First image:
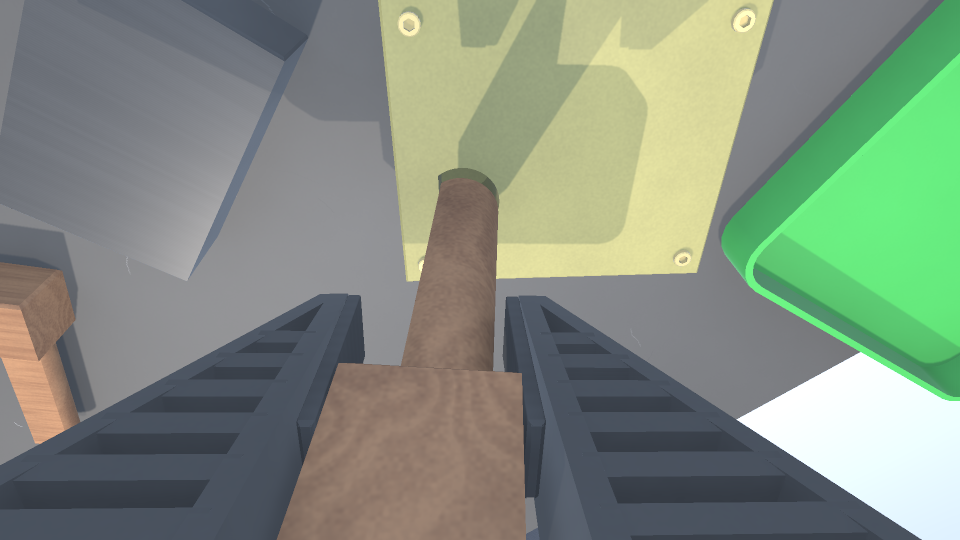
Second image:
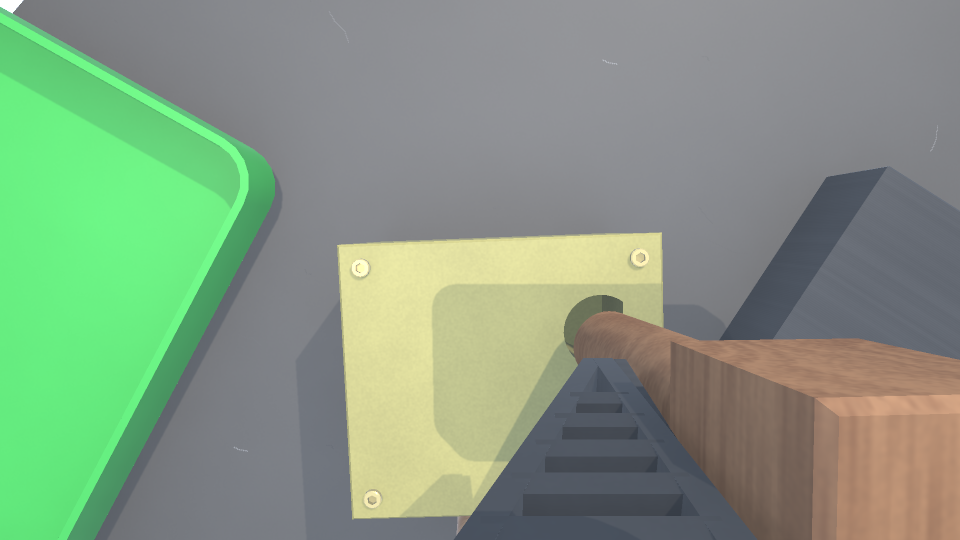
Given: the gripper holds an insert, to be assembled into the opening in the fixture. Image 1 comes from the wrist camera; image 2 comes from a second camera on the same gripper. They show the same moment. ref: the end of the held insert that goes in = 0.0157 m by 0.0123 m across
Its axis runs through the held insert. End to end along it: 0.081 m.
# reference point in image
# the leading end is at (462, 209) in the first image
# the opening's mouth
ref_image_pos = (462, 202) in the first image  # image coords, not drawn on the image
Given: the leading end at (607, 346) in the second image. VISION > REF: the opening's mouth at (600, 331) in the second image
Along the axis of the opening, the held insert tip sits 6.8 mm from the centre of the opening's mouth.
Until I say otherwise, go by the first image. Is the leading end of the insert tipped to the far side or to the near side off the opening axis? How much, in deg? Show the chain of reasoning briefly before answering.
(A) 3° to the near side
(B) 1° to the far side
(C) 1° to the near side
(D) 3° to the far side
Leading end at (462, 209)
50 mm back along its center line: (437, 385)
If it were straight, that would be at (469, 379)
The difference has a component of 6.6 px to the far side
At about 4.94 px/mm, that's 6.6 / 4.94 = 1.3 mm
Its back end leans asin(1.3 / 50) = 1° that way, so its leading end points to the near side
Answer: C

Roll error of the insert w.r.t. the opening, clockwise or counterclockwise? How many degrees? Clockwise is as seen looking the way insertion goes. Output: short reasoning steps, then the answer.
Across its leading end, its midline runs from (437, 207) to (487, 210)
Matched to the opening, that would run from (437, 208) to (487, 209)
So it's rolled about 2° clockwise
Answer: clockwise, 2°

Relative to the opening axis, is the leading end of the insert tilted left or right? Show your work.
Leading end at (462, 209)
50 mm back along its center line: (437, 385)
If it were straight, that would be at (469, 379)
The difference has a component of 32.2 px left
At about 7.07 px/mm, that's 32.2 / 7.07 = 4.6 mm
Its back end leans asin(4.6 / 50) = 5° that way, so its leading end points right
Answer: right

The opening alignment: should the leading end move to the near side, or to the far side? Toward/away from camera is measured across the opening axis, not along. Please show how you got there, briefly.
The first image: leading end at (462, 209), opening at (462, 202)
The second image: leading end at (607, 346), opening at (600, 331)
Let g be the gap along the axis, d the offset away from the first image's camera, and s the offset to the right in the first image
s ≈ 0.0 mm
In the first image it looks 1.4 mm out along the axis: 0.47 g + 0.89 d = 1.4
In the second image it looks 3.2 mm out along the axis: 0.27 g - 0.67 d - 0.69 s = 3.2
Solving: g = 6.8 mm, d = -2.0 mm
Answer: far side
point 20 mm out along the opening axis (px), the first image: (464, 249)
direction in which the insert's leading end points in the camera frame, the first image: [0.04, -0.59, 0.80]
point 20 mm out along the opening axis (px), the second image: (622, 350)
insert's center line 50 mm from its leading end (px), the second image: (731, 417)
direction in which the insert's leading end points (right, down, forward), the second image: [-0.07, -0.03, 1.00]
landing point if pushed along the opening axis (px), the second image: (601, 340)
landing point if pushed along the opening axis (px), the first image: (461, 194)

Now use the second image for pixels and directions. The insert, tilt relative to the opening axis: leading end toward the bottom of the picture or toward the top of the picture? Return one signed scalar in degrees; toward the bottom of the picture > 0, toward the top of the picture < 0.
2

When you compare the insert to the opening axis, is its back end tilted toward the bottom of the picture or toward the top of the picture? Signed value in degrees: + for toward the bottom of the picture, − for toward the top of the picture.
-2

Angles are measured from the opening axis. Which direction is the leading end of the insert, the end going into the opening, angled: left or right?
left
